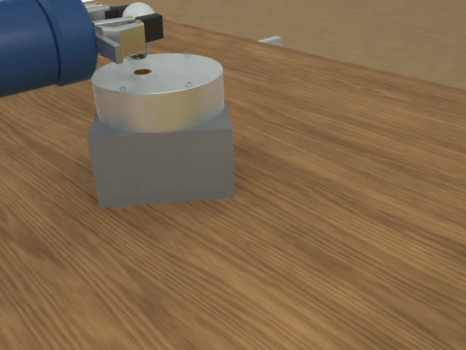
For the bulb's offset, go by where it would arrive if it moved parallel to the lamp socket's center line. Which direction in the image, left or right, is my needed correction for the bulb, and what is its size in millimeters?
Right, 1.9 mm
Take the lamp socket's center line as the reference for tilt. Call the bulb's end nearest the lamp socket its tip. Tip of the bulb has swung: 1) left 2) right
1
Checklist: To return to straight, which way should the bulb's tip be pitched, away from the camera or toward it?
The tip should be pitched 14° toward the camera.
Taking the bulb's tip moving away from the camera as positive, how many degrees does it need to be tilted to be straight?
-14°
